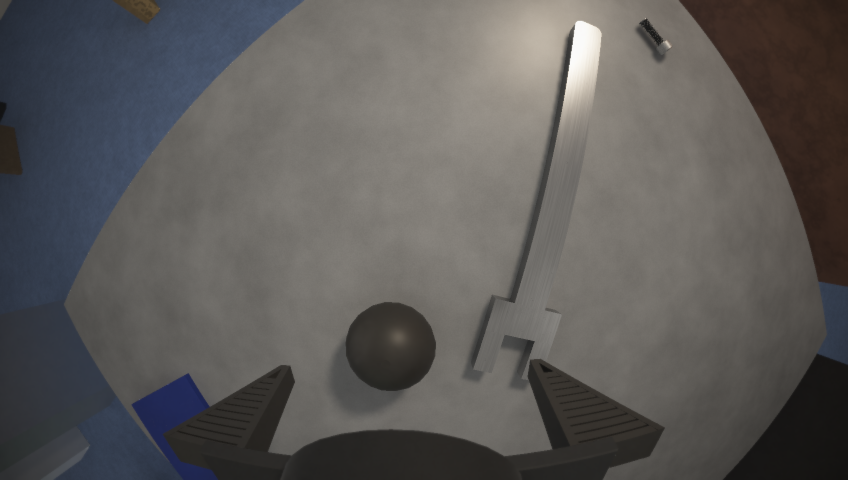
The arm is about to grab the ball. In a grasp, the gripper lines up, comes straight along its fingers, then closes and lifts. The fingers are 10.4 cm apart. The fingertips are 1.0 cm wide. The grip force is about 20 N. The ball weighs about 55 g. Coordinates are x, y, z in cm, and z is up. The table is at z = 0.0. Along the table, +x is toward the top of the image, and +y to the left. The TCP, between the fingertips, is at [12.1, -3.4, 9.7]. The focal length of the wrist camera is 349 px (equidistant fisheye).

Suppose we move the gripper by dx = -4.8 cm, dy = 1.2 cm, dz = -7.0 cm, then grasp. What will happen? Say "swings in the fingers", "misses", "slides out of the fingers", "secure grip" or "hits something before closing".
misses

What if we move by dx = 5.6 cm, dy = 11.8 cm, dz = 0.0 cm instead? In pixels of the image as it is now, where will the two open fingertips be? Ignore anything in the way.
[108, 247] and [255, 240]

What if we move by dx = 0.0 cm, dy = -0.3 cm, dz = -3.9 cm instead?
[321, 345] and [513, 339]

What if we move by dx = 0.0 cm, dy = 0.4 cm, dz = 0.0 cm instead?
[285, 373] and [520, 368]

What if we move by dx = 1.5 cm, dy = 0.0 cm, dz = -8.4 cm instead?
[336, 301] and [494, 296]
